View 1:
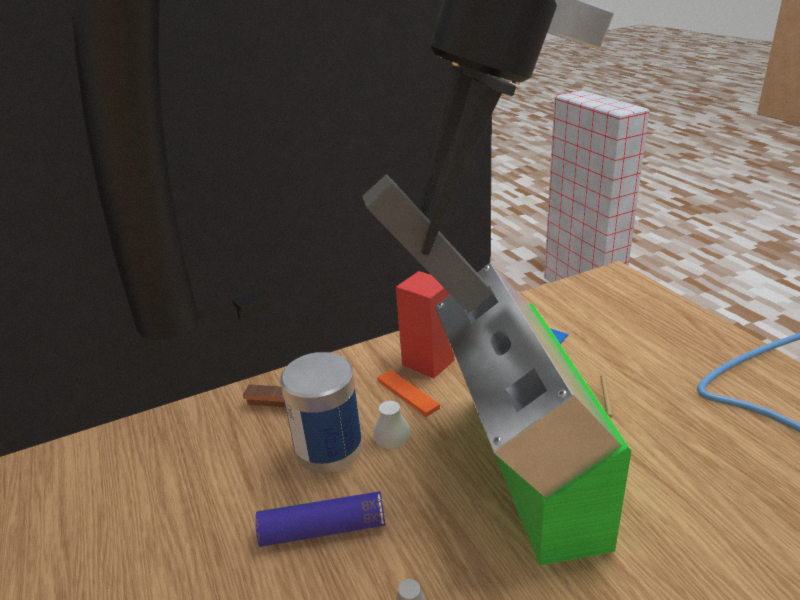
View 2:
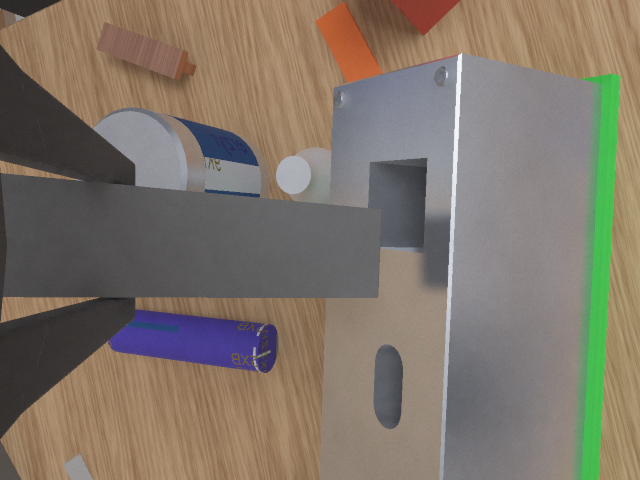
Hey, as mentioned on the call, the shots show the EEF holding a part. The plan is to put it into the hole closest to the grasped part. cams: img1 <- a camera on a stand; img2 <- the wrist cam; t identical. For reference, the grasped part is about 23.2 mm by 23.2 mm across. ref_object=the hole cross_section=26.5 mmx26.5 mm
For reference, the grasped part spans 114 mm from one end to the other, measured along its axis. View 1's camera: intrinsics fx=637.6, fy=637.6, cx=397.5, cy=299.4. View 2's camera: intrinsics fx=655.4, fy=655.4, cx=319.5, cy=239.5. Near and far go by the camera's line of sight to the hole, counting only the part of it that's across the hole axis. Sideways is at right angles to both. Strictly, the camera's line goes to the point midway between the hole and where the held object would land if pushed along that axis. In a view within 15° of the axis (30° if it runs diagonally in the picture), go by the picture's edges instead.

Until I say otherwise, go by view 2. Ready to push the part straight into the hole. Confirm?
No. Tilt the part's back end 2° down in the image, pivoting on its tip. Turn it 3° clockwise, as seen from its back end. Shift the part 13.9 mm up in the image and 3.6 mm away from the camera. Then guide it straight in.
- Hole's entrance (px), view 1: [480, 304]
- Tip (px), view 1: [476, 296]
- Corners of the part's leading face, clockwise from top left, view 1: [461, 299], [483, 281], [492, 293], [469, 312]
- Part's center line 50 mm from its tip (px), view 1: [435, 252]
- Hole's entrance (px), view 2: [395, 205]
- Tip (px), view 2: [356, 253]
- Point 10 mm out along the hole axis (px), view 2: [367, 203]
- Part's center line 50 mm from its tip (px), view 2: [183, 244]
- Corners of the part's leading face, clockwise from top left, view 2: [335, 215], [381, 212], [378, 294], [332, 289]
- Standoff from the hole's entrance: 16.4 mm
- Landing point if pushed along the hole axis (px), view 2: [401, 252]
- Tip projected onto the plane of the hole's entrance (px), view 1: [489, 310]
